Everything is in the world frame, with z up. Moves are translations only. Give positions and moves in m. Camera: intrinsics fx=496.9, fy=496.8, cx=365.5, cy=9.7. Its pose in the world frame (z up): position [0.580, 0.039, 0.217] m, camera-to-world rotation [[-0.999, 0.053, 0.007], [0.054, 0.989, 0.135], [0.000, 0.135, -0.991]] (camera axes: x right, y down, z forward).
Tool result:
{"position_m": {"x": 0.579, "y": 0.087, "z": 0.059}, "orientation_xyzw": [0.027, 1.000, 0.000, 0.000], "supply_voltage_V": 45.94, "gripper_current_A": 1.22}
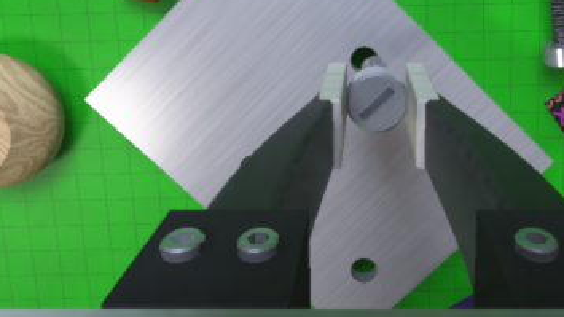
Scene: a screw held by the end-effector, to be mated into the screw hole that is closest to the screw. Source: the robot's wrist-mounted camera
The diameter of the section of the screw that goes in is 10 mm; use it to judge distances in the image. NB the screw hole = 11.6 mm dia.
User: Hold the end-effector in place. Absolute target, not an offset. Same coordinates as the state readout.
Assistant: {"x": 0.579, "y": 0.087, "z": 0.059}
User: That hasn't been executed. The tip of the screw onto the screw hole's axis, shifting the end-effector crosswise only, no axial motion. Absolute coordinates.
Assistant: {"x": 0.583, "y": 0.086, "z": 0.059}
